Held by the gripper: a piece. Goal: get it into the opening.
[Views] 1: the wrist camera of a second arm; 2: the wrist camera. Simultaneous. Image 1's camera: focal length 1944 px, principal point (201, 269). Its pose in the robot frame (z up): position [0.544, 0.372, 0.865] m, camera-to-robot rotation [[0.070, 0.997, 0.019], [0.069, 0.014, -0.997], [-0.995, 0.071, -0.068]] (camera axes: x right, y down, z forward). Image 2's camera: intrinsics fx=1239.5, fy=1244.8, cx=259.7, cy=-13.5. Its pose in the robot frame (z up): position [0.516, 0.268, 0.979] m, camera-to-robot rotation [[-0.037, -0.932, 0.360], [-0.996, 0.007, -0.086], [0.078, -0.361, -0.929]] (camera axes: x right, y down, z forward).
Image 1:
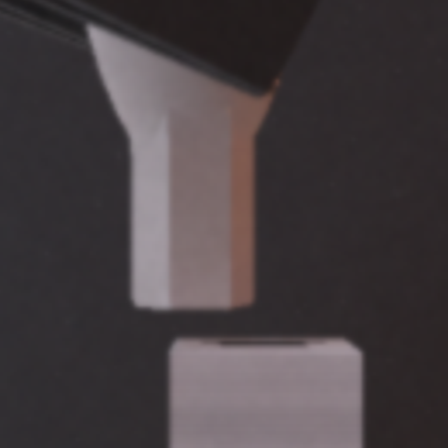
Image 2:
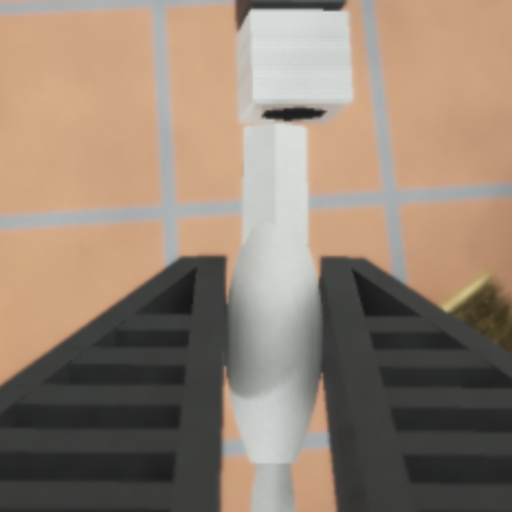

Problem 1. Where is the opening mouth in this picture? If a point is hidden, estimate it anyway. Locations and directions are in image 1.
(263, 343)
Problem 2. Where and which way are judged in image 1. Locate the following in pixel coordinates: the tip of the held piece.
(193, 305)
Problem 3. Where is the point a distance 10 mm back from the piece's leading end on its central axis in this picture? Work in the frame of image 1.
(192, 137)
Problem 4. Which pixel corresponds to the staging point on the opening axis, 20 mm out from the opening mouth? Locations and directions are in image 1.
(263, 16)
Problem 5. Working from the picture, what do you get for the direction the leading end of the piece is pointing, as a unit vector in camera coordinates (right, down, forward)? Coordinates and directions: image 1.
[0.01, 1.00, 0.06]
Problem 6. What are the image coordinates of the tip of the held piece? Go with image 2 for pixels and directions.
(274, 130)
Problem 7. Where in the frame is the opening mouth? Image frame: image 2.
(293, 114)
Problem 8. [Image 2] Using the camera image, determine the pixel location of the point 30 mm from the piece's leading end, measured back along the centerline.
(273, 446)
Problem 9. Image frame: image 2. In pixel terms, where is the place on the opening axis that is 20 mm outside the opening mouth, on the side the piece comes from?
(301, 310)
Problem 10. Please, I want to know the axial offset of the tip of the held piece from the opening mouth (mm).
2.5 mm
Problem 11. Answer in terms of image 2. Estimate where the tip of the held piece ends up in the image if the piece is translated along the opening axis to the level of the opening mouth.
(274, 106)
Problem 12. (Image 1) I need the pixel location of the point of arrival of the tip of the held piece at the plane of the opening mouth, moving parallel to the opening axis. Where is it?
(193, 346)
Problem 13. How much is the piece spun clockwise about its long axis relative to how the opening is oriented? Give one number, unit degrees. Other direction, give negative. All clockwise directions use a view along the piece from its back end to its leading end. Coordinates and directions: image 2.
-7
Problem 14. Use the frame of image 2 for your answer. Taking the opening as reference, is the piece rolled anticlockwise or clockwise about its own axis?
anticlockwise
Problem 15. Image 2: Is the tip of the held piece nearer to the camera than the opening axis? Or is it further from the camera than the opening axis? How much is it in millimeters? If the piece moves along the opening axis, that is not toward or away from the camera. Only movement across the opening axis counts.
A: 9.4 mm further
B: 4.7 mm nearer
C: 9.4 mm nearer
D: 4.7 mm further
B
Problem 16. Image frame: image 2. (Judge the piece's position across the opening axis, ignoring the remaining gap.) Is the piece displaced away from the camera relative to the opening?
No
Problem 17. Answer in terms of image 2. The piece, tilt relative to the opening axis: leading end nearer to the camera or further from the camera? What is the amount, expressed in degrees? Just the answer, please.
further, 1°
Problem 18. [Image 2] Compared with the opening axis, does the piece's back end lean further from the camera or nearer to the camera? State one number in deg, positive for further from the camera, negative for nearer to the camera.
-1
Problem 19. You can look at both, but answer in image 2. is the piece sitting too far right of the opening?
no
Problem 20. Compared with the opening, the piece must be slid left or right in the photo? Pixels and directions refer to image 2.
Right
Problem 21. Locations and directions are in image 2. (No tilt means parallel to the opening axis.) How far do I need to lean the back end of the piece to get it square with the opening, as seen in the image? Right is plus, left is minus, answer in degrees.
2°
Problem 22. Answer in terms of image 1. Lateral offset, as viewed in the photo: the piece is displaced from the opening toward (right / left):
Left
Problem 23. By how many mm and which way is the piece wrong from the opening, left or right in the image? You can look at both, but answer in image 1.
4.2 mm left
